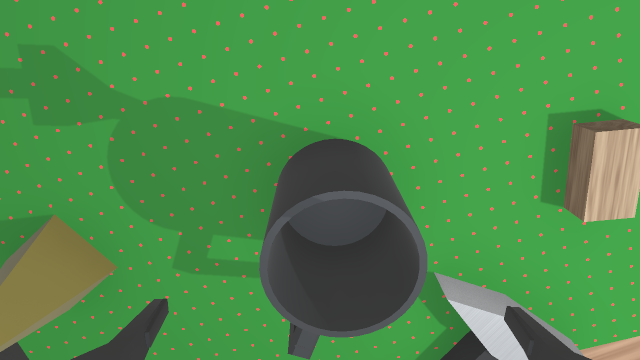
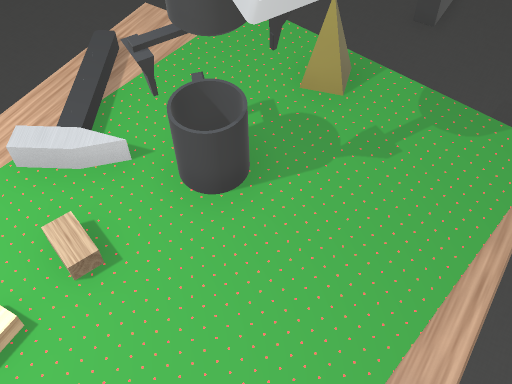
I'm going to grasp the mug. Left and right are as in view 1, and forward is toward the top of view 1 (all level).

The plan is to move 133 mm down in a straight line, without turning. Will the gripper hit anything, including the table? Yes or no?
Yes
